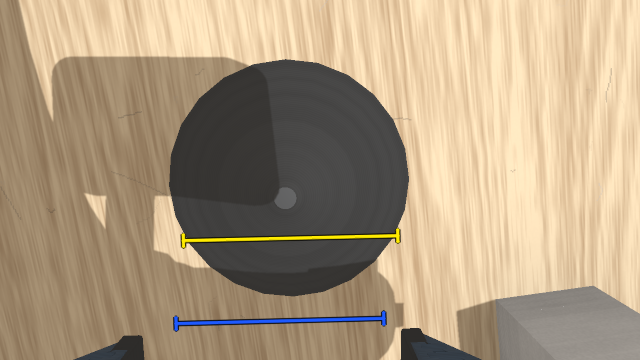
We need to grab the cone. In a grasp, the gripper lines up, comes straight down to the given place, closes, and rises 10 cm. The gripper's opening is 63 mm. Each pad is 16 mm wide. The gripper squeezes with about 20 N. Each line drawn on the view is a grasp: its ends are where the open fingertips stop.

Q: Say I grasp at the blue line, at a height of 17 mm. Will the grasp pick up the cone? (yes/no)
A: no
